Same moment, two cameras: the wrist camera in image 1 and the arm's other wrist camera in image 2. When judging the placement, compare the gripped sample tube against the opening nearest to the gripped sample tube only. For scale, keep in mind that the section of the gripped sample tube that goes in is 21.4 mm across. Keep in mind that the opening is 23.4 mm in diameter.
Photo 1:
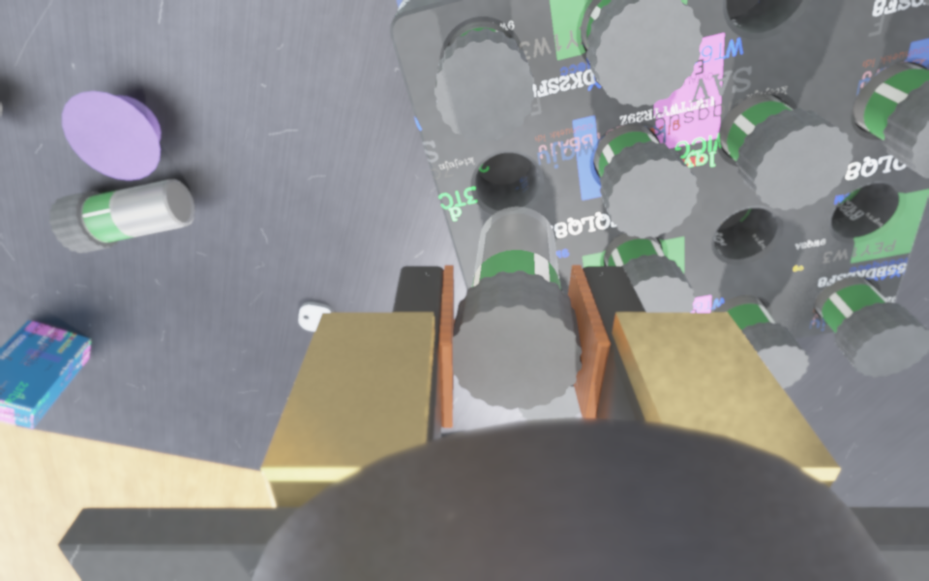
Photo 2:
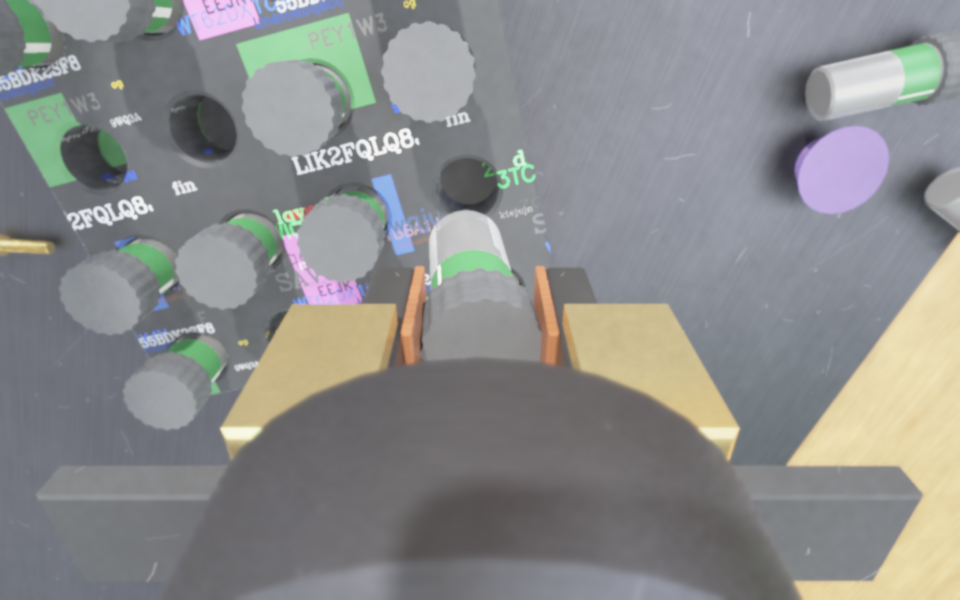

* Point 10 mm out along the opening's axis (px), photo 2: [466, 198]
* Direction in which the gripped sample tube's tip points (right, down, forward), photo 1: [0.09, -0.52, 0.85]

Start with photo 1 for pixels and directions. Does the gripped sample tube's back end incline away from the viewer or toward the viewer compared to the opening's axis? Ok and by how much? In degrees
Toward, 7°

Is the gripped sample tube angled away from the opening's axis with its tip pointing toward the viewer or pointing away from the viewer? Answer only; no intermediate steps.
Away
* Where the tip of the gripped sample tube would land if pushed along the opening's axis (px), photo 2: [467, 202]
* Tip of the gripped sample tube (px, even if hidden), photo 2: [465, 243]
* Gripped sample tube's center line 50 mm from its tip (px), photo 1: [514, 346]
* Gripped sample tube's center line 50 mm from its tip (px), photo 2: [480, 339]
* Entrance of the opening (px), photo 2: [467, 190]
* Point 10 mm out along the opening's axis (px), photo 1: [509, 198]
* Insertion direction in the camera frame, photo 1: [0.00, -0.61, 0.80]

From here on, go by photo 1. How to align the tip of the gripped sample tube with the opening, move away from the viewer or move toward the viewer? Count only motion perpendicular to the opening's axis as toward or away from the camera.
Away

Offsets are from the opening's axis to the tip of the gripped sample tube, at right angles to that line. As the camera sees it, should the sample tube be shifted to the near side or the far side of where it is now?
the far side
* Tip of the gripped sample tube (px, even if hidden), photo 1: [517, 240]

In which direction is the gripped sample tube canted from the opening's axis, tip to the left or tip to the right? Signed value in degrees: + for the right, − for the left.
+4

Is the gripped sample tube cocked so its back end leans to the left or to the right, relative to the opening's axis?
Left
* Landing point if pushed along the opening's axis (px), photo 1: [507, 173]
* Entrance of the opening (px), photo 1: [507, 185]

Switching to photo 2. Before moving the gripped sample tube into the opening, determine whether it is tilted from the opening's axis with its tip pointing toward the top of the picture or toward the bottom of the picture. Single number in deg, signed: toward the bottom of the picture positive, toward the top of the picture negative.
-6

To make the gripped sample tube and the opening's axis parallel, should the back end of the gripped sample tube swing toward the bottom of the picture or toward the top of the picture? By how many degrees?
Up, 6°
